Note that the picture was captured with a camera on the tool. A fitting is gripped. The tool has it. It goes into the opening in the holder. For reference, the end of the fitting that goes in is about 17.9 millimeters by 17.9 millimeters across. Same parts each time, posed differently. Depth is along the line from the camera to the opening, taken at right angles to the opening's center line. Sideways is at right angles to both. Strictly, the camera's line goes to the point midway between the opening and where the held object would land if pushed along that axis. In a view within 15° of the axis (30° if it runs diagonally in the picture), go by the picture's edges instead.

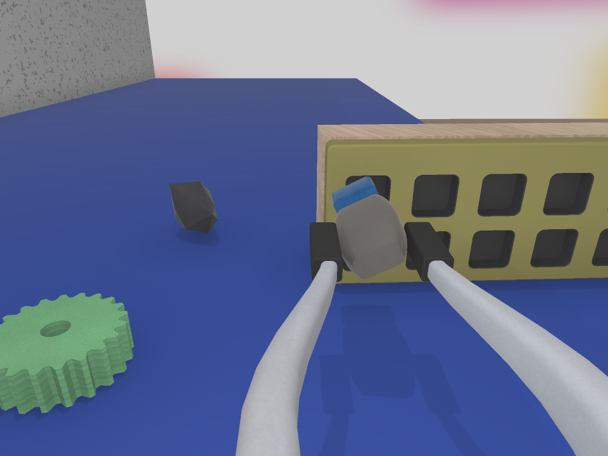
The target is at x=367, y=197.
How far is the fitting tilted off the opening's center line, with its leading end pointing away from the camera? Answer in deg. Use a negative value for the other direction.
0
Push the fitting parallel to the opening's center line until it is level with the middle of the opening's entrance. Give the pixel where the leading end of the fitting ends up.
x=353, y=192

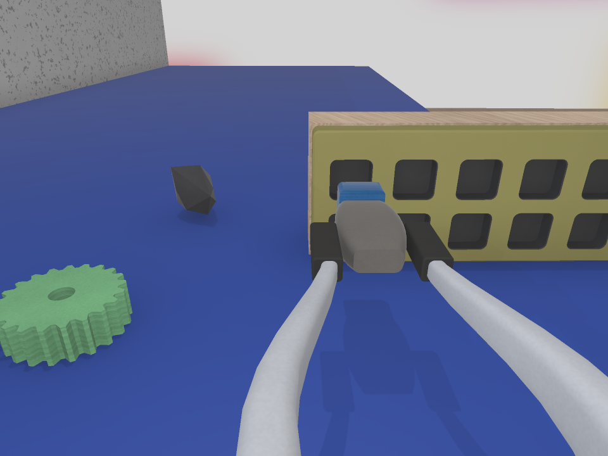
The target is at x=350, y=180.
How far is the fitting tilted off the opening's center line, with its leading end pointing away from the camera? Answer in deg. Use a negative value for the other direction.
0
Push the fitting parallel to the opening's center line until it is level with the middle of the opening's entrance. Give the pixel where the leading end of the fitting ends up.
x=350, y=180

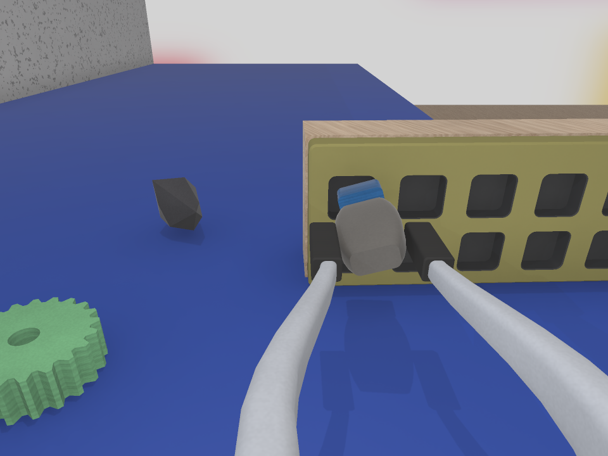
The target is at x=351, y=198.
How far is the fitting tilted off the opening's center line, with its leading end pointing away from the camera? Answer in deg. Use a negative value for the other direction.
3
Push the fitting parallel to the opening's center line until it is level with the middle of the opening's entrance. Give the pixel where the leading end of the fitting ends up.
x=359, y=197

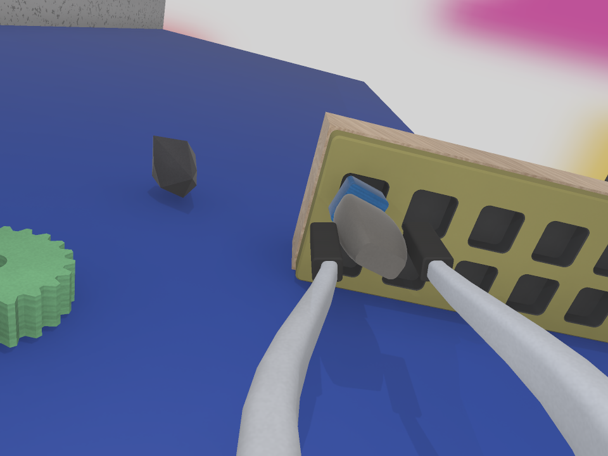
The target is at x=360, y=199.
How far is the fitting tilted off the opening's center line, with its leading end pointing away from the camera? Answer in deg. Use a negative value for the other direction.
-1
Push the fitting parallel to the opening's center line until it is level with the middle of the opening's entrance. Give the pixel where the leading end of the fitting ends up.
x=355, y=200

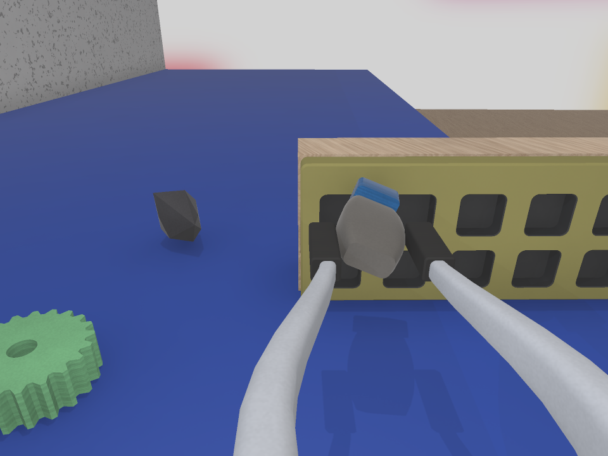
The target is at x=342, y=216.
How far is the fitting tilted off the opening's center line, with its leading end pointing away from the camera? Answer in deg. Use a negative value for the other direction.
3
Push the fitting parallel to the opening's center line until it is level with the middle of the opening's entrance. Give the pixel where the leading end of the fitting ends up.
x=368, y=196

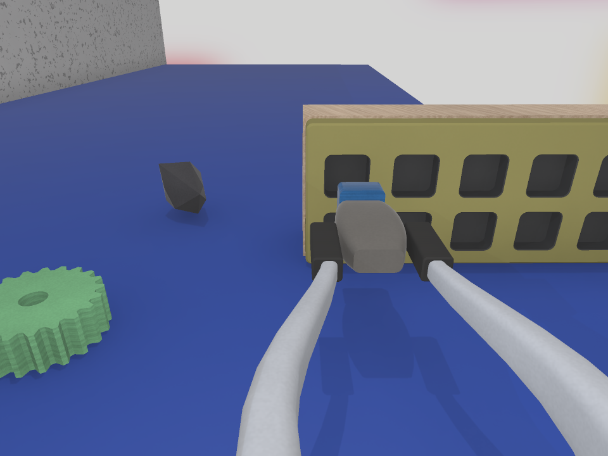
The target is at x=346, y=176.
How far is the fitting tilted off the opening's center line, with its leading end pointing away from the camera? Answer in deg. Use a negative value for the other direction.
0
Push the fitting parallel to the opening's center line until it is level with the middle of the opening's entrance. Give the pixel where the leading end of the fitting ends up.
x=353, y=188

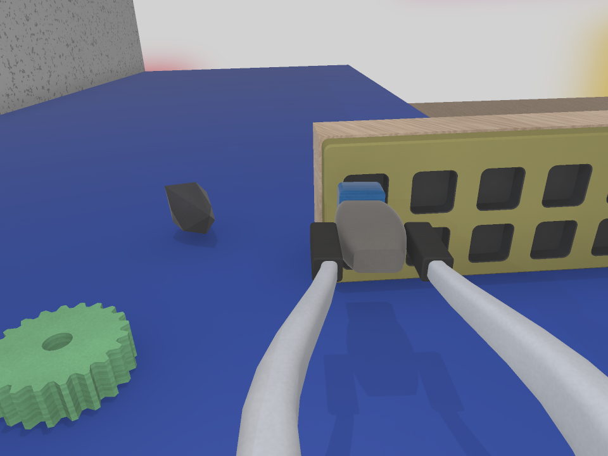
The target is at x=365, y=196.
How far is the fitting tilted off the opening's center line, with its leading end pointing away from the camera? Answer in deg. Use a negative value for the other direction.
2
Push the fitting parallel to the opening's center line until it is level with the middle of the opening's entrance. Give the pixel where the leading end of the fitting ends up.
x=353, y=192

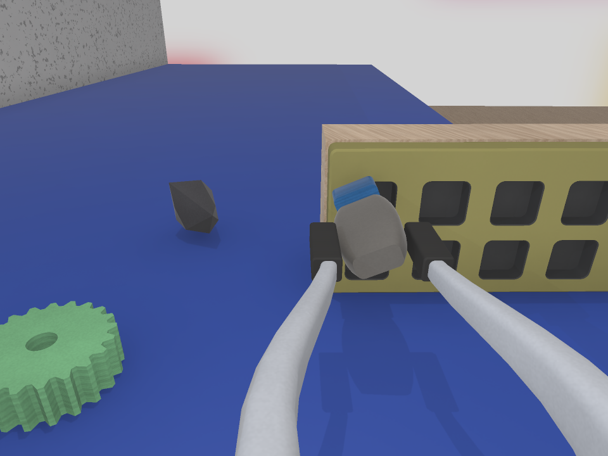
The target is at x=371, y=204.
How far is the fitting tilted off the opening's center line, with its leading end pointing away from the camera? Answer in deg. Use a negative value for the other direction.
0
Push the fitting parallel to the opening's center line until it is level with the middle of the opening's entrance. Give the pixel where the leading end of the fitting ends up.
x=357, y=199
